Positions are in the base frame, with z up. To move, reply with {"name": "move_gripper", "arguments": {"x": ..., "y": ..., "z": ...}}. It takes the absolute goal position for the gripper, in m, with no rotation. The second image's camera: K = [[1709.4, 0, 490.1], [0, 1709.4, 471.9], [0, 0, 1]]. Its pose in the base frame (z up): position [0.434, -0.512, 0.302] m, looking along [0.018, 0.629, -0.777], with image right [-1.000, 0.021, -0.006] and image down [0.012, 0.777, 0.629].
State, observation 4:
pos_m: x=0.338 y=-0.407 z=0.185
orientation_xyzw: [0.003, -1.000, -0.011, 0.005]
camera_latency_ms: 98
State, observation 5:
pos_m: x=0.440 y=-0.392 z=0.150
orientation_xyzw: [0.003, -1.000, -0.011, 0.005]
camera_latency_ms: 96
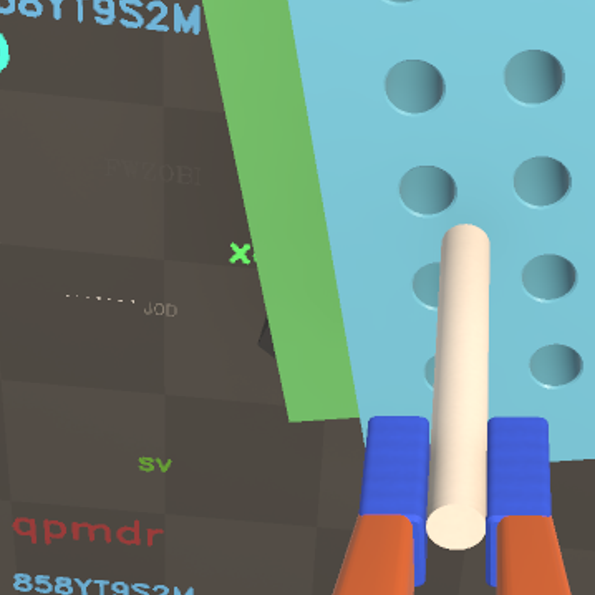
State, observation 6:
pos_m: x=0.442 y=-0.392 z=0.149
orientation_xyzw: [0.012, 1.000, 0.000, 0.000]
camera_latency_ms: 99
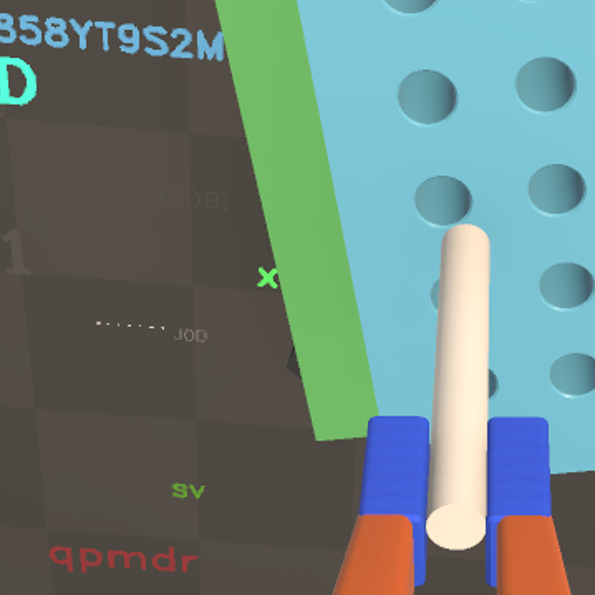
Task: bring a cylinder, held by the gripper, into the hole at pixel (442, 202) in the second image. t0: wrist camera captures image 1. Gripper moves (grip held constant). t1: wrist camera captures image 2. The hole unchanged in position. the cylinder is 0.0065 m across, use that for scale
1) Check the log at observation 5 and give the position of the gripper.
x=0.440 y=-0.392 z=0.150
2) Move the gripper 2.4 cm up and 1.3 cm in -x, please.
{"name": "move_gripper", "arguments": {"x": 0.429, "y": -0.392, "z": 0.173}}
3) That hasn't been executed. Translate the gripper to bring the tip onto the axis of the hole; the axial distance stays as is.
{"name": "move_gripper", "arguments": {"x": 0.445, "y": -0.396, "z": 0.149}}
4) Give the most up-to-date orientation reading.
[0.012, 1.000, 0.000, 0.000]
